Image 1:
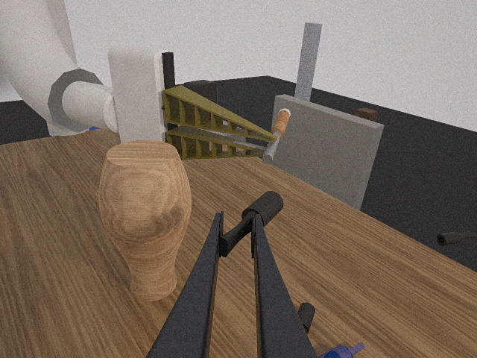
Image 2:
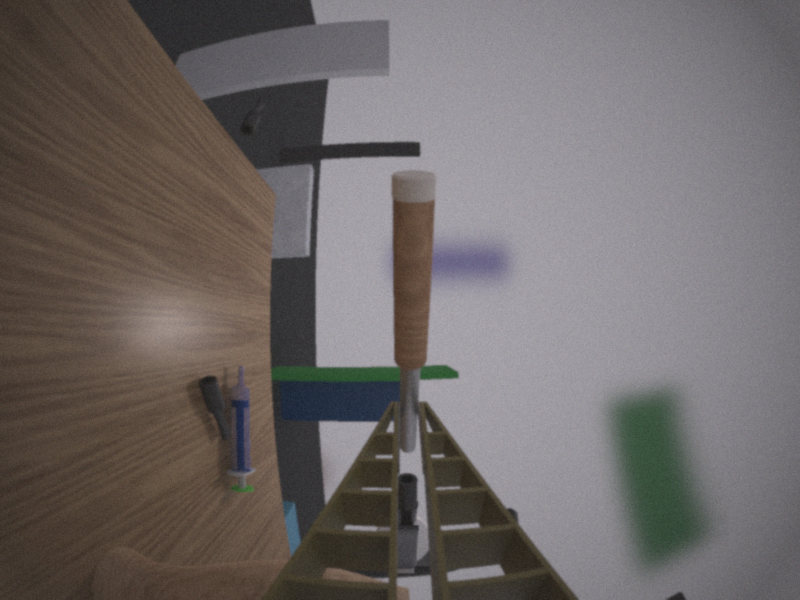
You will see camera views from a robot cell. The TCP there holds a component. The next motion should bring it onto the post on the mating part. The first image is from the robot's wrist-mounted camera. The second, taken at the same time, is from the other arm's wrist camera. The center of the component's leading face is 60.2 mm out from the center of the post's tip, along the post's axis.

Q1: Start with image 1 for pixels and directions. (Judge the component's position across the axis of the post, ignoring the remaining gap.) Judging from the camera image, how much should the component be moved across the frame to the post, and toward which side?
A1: 12.5 mm toward the left

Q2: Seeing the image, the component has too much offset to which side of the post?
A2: The right

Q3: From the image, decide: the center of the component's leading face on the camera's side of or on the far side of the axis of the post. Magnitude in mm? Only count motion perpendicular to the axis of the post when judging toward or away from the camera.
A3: 3.3 mm to the camera's side

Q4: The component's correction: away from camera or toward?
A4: Away from the camera.
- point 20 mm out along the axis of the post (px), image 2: (407, 466)
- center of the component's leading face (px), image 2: (407, 479)
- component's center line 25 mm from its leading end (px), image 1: (251, 221)

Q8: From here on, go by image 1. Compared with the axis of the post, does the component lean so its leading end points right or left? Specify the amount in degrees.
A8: 19 degrees right

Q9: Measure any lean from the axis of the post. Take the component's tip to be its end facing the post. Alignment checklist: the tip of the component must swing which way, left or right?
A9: left
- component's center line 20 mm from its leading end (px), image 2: (406, 499)
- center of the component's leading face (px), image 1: (273, 201)
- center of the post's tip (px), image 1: (267, 159)
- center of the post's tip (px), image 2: (407, 446)
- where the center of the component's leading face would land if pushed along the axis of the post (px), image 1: (284, 160)
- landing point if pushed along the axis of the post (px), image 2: (408, 426)
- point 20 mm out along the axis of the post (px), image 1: (262, 170)

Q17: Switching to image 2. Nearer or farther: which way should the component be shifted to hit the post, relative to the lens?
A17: Nearer
